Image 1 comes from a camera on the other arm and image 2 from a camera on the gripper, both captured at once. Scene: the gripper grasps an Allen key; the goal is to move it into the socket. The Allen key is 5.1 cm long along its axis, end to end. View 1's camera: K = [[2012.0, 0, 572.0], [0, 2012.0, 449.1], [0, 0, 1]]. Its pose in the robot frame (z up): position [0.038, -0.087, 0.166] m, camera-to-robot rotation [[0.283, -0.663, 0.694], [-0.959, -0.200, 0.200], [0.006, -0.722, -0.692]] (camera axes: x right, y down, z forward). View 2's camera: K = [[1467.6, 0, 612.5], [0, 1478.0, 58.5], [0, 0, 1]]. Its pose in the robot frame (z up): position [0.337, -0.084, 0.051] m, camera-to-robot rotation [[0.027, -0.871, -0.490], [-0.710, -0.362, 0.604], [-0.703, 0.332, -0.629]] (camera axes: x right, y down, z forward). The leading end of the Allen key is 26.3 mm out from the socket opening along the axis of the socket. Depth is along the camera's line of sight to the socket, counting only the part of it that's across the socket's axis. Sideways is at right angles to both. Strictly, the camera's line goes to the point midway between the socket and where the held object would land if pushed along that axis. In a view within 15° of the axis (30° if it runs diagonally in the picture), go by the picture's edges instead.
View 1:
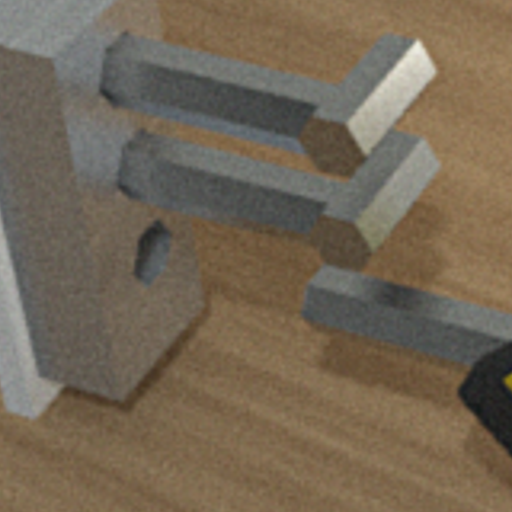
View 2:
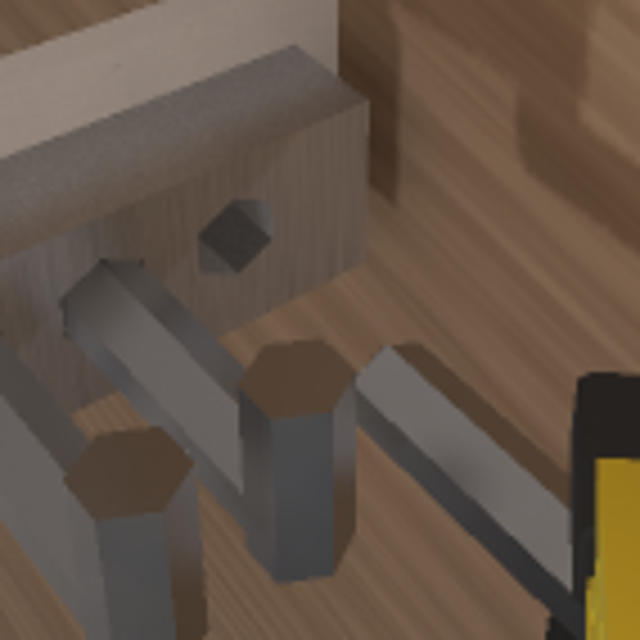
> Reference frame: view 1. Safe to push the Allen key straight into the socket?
Yes. It's lined up and straight, so guide it straight in.
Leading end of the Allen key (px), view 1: (315, 296)
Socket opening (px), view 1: (152, 252)
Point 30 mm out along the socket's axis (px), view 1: (338, 304)
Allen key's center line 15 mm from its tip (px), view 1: (411, 323)
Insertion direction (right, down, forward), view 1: [-0.92, -0.27, 0.27]
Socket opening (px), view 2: (235, 237)
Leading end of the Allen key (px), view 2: (382, 377)
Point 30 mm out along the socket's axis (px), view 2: (408, 396)
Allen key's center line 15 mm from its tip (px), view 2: (481, 469)
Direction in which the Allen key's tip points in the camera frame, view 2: [-0.70, -0.45, 0.55]
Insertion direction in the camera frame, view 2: [-0.70, -0.45, 0.55]
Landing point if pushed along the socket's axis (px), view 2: (233, 238)
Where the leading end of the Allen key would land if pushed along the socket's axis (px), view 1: (152, 251)
